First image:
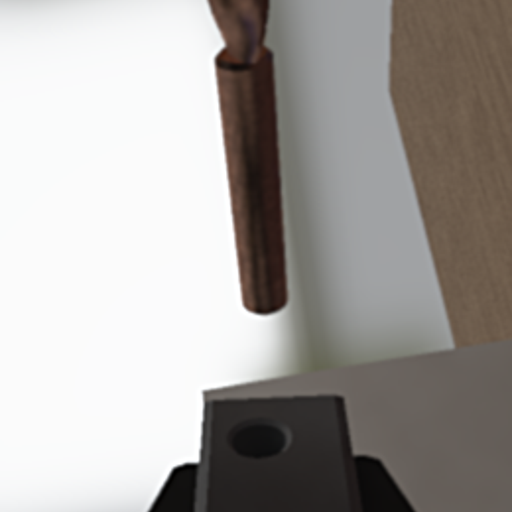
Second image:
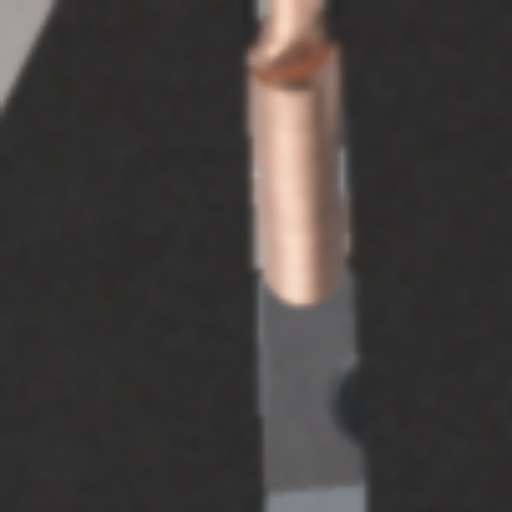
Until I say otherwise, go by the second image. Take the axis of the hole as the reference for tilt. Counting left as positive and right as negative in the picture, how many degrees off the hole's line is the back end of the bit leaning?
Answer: -9°
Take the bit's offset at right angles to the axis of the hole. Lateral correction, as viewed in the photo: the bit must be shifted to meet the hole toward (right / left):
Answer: Right
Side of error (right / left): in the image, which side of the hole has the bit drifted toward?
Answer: Left
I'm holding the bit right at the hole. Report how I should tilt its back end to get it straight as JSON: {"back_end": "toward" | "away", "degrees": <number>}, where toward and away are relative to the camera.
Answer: {"back_end": "away", "degrees": 5}
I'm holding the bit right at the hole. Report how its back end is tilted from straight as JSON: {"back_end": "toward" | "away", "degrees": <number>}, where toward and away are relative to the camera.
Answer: {"back_end": "toward", "degrees": 5}
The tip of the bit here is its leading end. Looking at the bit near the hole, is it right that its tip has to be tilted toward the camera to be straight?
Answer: Yes
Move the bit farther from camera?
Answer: No
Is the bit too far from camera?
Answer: Yes
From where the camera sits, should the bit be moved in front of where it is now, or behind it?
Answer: in front
